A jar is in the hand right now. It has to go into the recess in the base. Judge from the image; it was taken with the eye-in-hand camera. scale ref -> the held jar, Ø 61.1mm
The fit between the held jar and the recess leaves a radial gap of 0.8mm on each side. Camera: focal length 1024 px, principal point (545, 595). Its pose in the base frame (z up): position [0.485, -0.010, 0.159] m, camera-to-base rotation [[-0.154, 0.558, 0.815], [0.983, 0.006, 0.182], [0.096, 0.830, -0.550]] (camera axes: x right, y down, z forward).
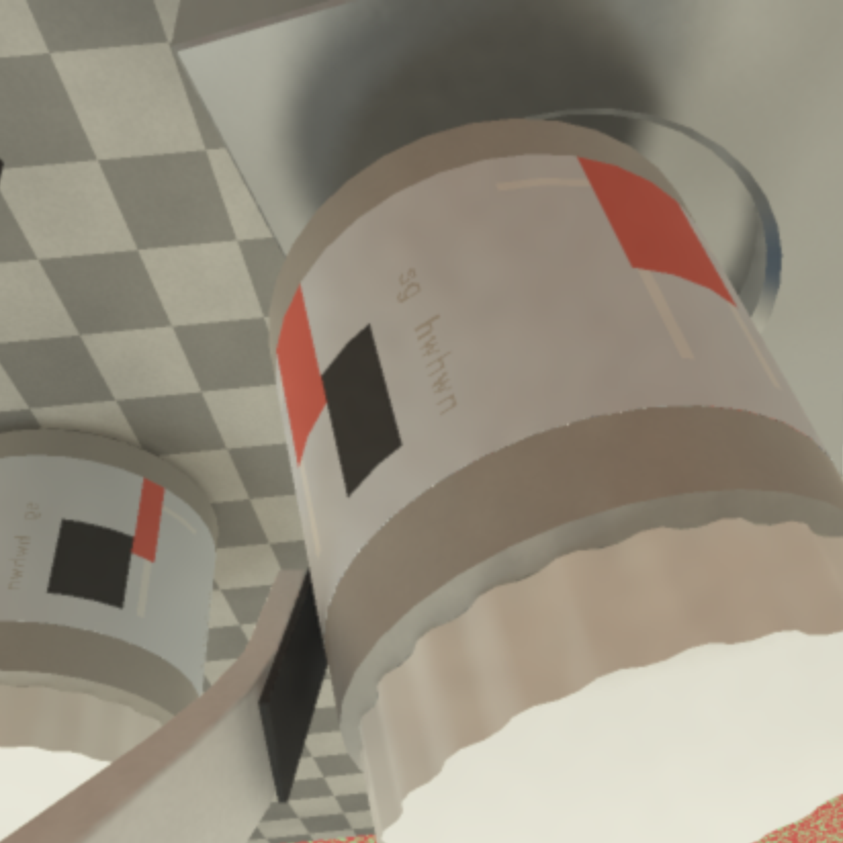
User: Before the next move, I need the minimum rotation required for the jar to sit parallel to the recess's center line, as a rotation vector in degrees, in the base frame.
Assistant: [10, 2, 0]
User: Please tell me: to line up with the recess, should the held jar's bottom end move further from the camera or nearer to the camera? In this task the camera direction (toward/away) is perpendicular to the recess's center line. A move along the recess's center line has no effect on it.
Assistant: further
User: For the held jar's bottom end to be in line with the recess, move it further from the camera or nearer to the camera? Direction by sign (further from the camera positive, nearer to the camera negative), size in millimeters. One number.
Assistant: 14
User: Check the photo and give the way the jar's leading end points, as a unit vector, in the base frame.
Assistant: [0.03, -0.17, -0.98]
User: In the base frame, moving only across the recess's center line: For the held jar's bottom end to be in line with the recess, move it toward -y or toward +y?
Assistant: +y
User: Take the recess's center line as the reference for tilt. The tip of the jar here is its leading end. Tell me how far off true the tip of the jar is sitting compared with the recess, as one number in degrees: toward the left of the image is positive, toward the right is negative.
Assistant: 10°
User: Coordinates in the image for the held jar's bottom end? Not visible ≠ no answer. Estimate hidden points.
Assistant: (489, 317)
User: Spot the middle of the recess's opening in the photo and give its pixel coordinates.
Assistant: (574, 305)
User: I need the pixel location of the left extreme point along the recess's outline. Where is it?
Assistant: (382, 332)
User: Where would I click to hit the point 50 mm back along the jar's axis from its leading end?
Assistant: (592, 602)
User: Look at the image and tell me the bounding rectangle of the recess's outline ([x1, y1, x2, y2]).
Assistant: [377, 124, 768, 437]
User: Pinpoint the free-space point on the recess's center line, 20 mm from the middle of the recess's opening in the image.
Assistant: (589, 394)
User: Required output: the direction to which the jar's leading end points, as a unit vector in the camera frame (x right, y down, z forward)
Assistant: [-0.27, -0.80, 0.54]
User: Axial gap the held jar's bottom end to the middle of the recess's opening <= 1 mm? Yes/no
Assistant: no
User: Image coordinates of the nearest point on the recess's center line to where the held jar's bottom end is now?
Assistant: (586, 375)
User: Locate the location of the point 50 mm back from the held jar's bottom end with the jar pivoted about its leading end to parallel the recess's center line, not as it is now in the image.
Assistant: (517, 614)
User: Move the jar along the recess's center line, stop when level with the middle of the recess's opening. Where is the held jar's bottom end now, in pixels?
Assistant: (481, 244)
